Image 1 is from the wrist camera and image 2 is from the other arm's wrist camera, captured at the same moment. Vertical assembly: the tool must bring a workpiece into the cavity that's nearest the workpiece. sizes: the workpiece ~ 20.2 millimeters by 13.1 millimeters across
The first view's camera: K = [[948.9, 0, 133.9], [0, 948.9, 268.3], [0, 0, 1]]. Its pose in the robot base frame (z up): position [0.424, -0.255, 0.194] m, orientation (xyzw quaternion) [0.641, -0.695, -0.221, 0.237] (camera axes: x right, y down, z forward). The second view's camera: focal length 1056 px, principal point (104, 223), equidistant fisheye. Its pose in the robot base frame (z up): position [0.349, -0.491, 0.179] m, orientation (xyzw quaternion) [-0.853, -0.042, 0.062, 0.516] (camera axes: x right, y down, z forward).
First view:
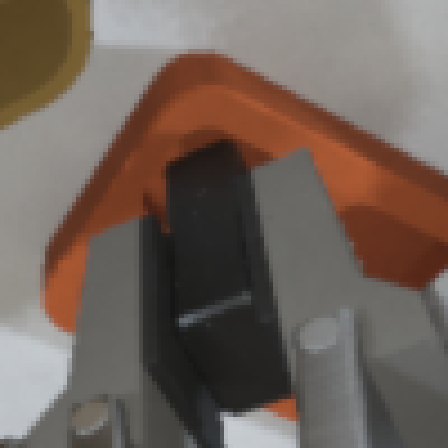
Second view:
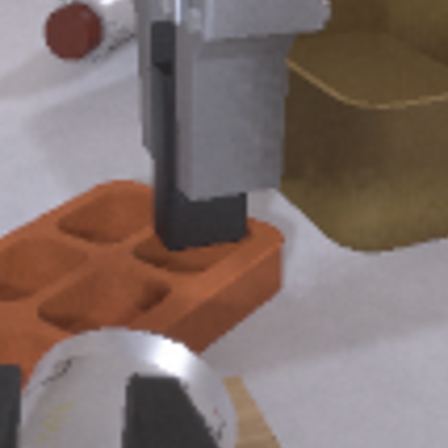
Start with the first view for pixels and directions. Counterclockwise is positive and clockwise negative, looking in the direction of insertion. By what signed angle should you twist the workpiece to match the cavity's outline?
+33°
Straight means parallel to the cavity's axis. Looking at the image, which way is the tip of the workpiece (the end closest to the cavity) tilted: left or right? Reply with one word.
right
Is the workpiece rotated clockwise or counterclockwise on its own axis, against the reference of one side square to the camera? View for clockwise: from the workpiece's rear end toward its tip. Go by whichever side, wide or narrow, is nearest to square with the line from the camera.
Counterclockwise
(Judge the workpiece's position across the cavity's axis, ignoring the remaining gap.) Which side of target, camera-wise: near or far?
Near.
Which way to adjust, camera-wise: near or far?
Far.
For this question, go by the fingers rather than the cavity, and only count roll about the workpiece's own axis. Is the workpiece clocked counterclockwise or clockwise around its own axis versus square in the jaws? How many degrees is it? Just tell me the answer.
0°
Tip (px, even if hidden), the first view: (219, 194)
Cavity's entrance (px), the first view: (230, 198)
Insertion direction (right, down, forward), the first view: [-0.05, -0.61, 0.79]
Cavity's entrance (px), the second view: (193, 242)
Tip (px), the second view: (199, 236)
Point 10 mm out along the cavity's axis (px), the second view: (192, 204)
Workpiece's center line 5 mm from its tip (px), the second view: (199, 217)
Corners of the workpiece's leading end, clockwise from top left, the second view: (154, 232), (227, 221), (245, 240), (169, 252)
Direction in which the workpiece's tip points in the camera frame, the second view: [0.04, 0.91, 0.42]
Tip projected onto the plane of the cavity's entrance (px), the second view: (199, 238)
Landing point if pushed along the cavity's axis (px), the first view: (219, 192)
